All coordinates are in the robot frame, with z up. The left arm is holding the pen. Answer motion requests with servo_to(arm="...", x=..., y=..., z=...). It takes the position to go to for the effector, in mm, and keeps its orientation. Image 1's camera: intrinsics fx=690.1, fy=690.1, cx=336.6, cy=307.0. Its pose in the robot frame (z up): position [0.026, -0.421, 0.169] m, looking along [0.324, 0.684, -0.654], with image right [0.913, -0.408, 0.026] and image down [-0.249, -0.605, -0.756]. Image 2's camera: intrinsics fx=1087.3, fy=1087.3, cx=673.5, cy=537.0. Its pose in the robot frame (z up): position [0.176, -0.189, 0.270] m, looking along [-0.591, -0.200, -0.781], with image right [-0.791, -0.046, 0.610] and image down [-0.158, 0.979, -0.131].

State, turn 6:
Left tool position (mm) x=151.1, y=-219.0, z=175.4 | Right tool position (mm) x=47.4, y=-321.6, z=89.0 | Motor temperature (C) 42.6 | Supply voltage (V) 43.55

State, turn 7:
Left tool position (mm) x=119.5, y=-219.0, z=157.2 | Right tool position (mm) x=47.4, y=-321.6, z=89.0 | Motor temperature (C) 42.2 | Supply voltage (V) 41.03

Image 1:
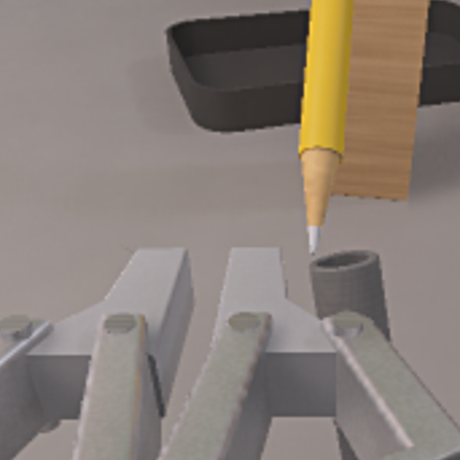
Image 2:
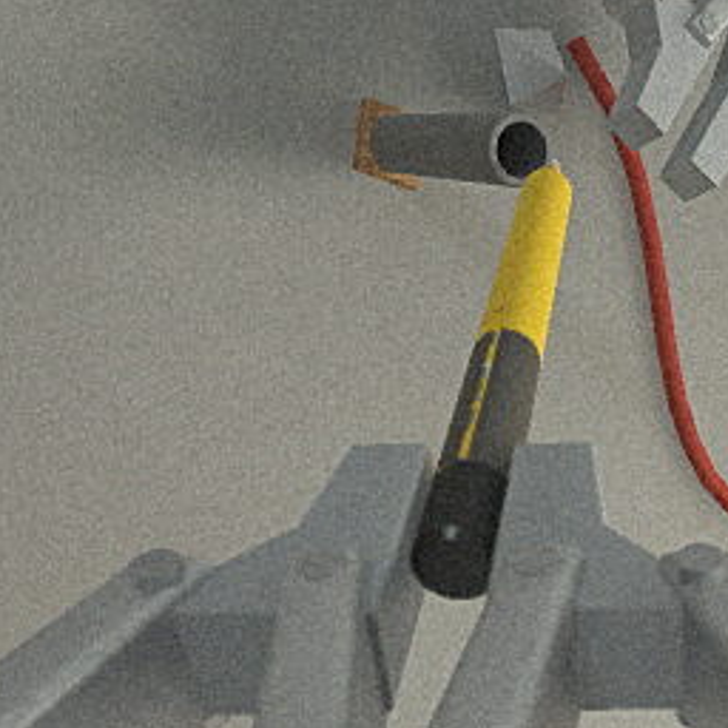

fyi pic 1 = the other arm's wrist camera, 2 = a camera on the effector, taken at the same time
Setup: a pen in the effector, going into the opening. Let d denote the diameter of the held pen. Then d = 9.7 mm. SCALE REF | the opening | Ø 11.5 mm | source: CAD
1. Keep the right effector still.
servo_to(arm="right", x=47.4, y=-321.6, z=89.0)

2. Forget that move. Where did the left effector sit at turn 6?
x=151.1, y=-219.0, z=175.4
